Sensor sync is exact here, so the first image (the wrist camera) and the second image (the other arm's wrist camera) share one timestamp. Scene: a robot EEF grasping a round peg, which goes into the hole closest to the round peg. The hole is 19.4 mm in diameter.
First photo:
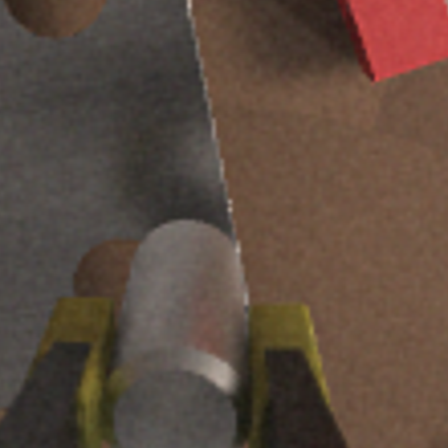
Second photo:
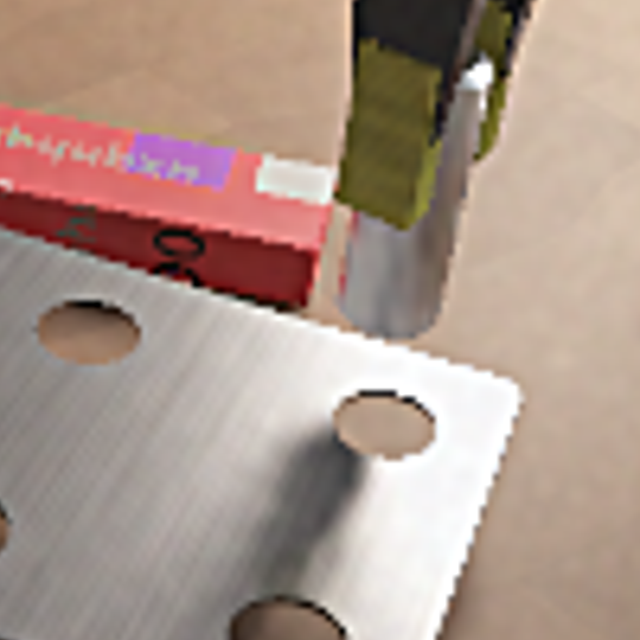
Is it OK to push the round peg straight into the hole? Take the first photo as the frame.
No. Shift the round peg 10.8 mm to the left and 10.4 mm further from the camera. Then slide it straight in.
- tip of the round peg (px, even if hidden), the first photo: (187, 268)
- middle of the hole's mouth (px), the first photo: (123, 286)
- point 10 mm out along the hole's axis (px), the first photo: (118, 306)
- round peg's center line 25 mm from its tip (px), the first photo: (182, 326)
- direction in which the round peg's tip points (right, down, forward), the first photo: [0.01, -0.32, 0.95]
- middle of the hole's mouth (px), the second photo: (386, 423)
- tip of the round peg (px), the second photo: (386, 315)
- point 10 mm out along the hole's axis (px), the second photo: (395, 381)
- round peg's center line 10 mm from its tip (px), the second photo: (395, 271)
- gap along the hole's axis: 13.1 mm
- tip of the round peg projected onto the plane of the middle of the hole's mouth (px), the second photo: (375, 370)
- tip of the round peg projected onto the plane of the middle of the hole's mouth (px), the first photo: (188, 244)
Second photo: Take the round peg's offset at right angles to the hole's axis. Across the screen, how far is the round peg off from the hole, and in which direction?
3.8 mm to the left
